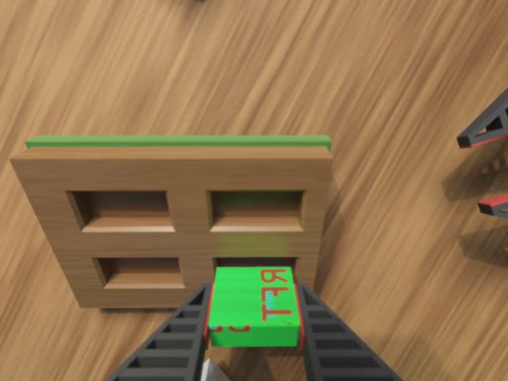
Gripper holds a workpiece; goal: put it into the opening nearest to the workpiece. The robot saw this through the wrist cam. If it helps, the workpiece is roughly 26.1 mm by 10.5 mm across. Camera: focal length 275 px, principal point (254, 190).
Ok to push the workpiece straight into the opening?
Yes. It's lined up and straight, so guide it straight in.
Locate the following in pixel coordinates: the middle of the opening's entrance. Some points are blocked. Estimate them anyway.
(256, 273)
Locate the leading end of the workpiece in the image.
(253, 277)
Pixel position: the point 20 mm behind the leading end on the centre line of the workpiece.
(254, 328)
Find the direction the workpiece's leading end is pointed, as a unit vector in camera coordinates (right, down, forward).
[-0.01, -0.50, 0.87]
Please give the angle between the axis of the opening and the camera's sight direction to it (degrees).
47°
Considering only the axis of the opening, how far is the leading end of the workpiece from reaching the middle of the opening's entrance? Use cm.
0.2 cm
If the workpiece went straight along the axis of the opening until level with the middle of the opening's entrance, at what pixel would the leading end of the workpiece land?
(253, 273)
